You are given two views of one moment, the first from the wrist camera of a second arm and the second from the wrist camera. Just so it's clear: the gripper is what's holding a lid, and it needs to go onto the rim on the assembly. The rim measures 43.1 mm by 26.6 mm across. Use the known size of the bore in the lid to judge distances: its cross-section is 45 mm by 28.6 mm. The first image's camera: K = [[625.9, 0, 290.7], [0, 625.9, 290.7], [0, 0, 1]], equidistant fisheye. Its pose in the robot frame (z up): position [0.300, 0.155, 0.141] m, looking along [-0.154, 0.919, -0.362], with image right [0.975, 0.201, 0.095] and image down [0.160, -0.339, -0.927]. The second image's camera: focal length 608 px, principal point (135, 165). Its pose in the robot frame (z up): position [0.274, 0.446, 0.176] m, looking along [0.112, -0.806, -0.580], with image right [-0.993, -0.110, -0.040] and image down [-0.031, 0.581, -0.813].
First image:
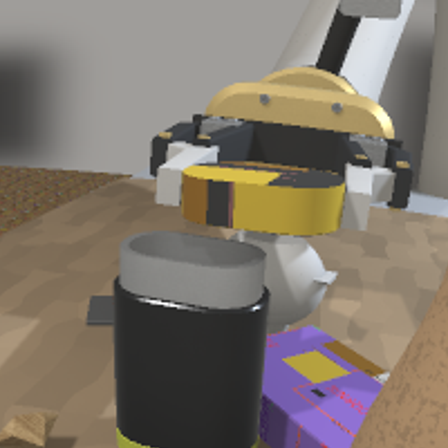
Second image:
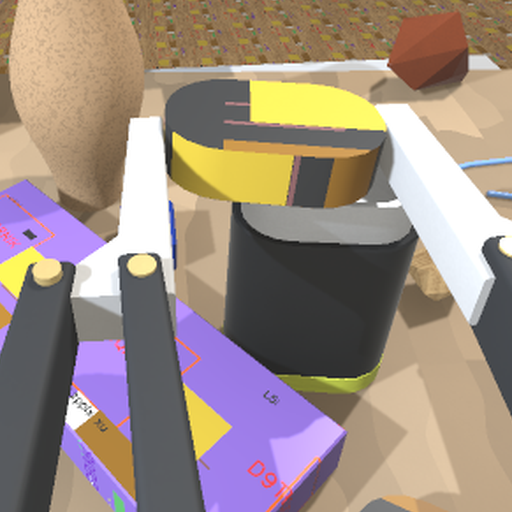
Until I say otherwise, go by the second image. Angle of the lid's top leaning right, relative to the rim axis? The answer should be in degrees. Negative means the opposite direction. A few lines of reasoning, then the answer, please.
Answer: Bottom at (265, 163)
10 mm back along its center line: (270, 126)
If it were straight, that would be at (269, 126)
The difference has a component of 1.5 px right
At about 4.59 px/mm, that's 1.5 / 4.59 = 0.3 mm
Its top leans asin(0.3 / 10) = 2° that way, so its bottom points left
Answer: 2
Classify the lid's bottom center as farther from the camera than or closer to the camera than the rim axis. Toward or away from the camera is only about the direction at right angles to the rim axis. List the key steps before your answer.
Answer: The second image: bottom at (265, 163), rim at (330, 172)
The first image: bottom at (261, 217), rim at (192, 248)
Let g be the gap along the axis, d the offset away from the second image's camera, and s the offset to the right in the second image
s ≈ -15.3 mm
In the second image it looks -0.5 mm out along the axis: 0.82 g + 0.57 d + 0.03 s = -0.5
In the first image it looks 9.9 mm out along the axis: 0.95 g - 0.27 d + 0.15 s = 9.9
Solving: g = 9.1 mm, d = -13.2 mm
Answer: closer
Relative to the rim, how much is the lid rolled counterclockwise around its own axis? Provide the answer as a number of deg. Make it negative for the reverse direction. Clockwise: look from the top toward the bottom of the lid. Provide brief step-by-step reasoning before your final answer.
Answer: Across its bottom, its midline runs from (163, 155) to (371, 171)
Matched to the rim, that would run from (163, 157) to (370, 169)
So it's rolled about 2° clockwise
Answer: -2
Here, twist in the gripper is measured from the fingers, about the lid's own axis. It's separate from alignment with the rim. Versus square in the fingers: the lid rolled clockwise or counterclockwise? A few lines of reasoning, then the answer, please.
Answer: Across its bottom, its midline runs from (163, 155) to (371, 171)
Square in the fingers, that would run from (163, 164) to (367, 162)
So it's rolled about 8° clockwise
Answer: clockwise
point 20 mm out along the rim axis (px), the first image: (195, 180)
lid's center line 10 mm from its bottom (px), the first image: (263, 184)
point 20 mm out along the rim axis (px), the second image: (343, 102)
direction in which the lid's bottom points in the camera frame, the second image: [0.01, 0.81, 0.58]
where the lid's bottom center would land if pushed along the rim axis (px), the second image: (262, 194)
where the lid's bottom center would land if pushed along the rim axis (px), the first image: (258, 247)
